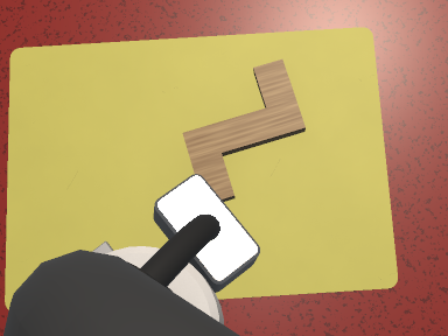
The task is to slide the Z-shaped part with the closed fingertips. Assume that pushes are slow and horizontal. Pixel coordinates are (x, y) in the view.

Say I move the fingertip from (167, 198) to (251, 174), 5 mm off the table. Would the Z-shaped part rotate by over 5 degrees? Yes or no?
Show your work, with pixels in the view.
In the view, it goes mostly right.
The center of mass is at (244, 132).
The push's line passes below the center of mass.
Pushing right, below the center of mass, turns it counterclockwise.
Answer: Yes
